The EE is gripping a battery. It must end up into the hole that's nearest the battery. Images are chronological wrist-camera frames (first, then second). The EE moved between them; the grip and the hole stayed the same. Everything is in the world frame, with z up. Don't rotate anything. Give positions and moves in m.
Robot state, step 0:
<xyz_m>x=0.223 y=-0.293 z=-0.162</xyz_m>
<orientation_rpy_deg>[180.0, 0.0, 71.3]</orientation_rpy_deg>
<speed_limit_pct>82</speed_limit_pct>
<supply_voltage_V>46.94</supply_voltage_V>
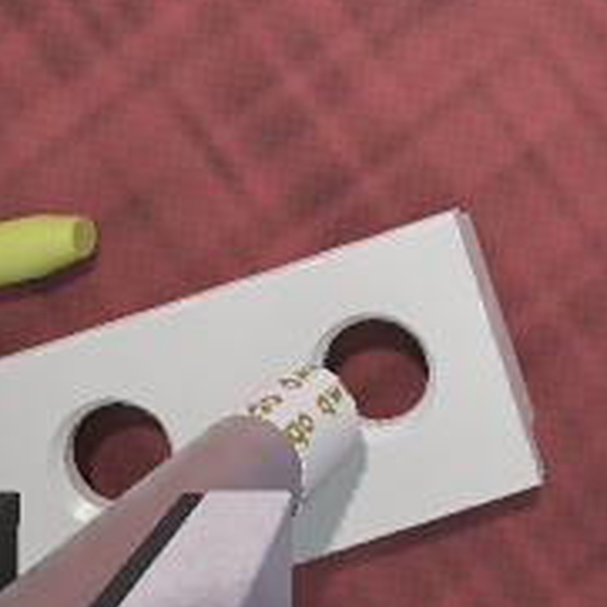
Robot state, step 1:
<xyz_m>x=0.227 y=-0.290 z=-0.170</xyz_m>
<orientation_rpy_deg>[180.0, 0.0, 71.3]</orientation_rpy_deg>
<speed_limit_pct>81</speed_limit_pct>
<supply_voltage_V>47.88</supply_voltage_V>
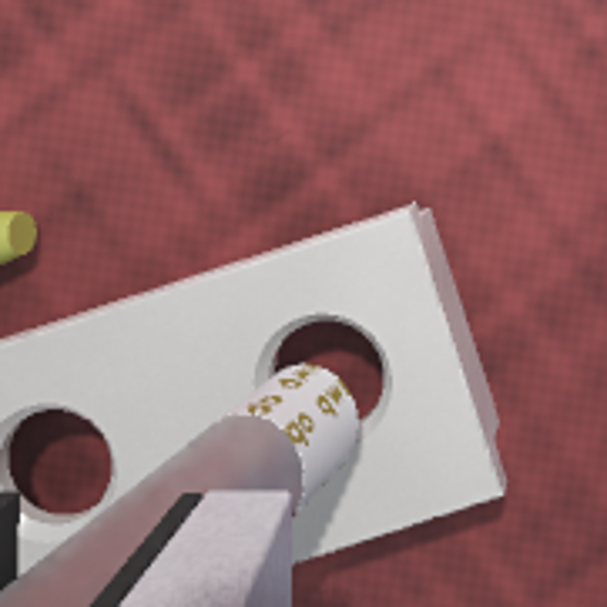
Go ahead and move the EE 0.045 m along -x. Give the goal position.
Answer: x=0.182 y=-0.290 z=-0.170
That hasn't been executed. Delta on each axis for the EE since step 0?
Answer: x=0.004 y=0.003 z=-0.008
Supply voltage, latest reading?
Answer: 47.88 V
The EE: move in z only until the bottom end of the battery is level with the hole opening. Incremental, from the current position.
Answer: x=0.000 y=0.000 z=-0.005
